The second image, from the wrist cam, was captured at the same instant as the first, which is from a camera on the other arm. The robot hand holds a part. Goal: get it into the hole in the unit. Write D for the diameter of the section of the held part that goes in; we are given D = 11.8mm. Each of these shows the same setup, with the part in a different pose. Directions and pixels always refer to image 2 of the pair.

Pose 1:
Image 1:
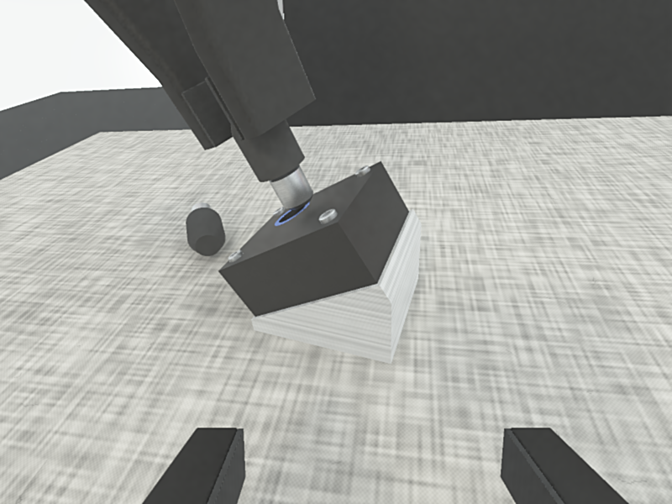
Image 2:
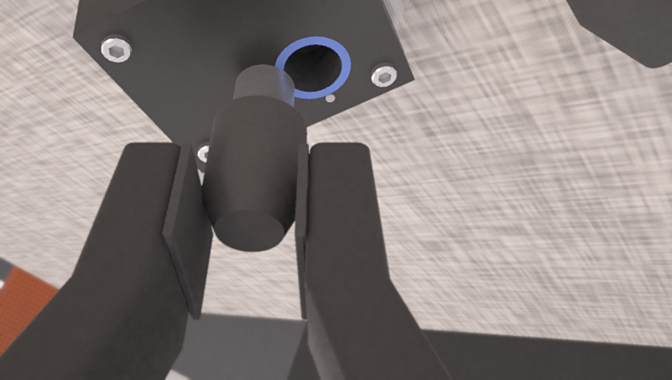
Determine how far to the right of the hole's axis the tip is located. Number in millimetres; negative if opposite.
-9.9

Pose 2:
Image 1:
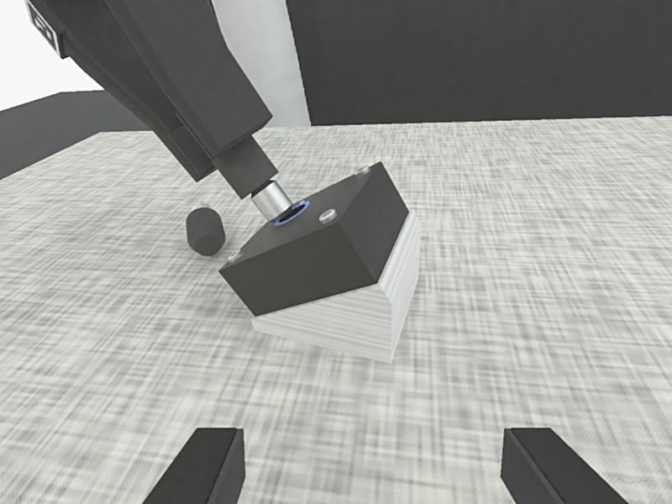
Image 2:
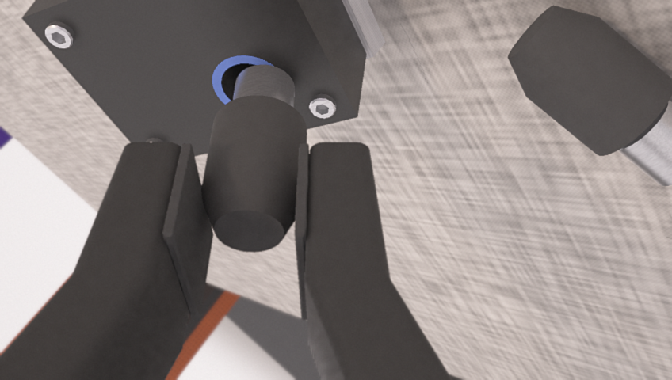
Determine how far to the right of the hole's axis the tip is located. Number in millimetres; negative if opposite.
2.6

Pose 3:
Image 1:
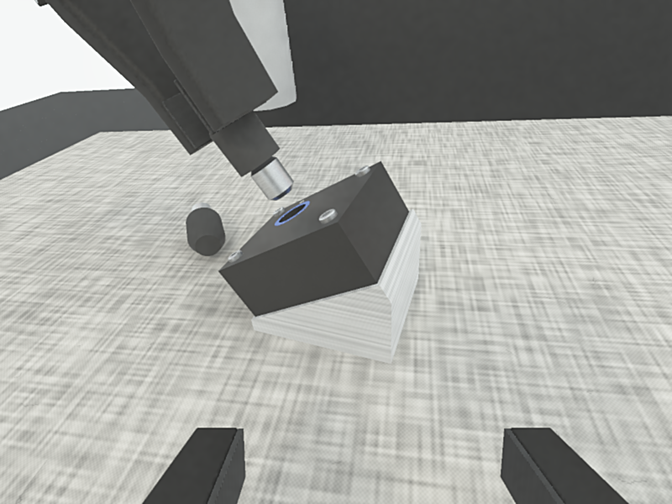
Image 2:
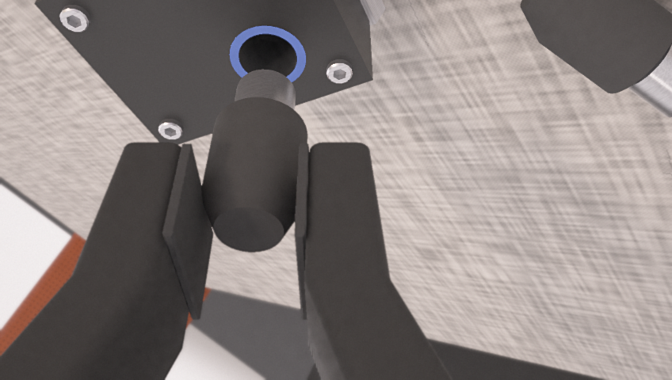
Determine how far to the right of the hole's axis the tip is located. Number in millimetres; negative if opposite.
0.5
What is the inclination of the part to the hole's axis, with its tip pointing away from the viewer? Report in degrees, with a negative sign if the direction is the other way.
3

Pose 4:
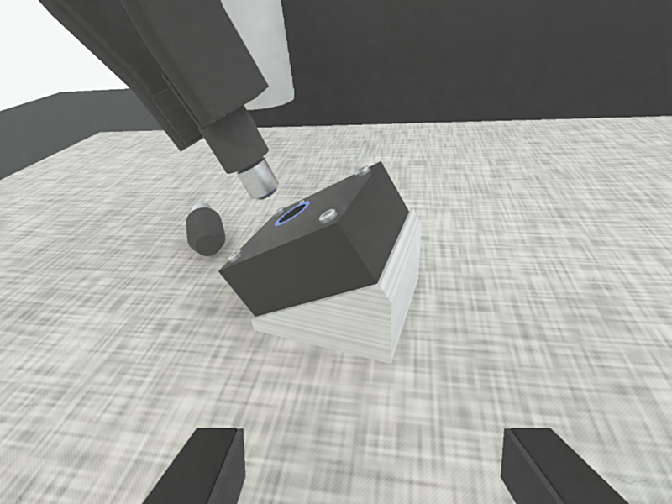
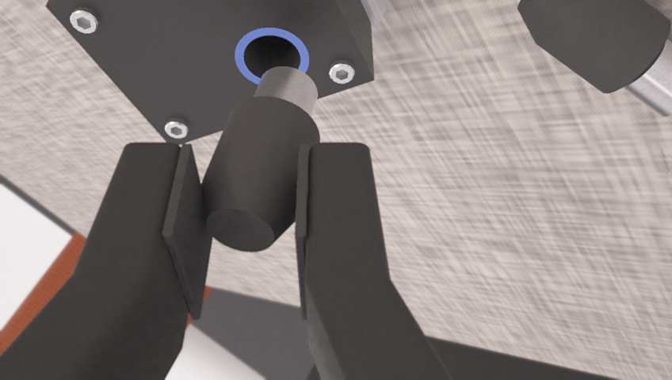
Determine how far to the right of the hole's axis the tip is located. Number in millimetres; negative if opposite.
4.2
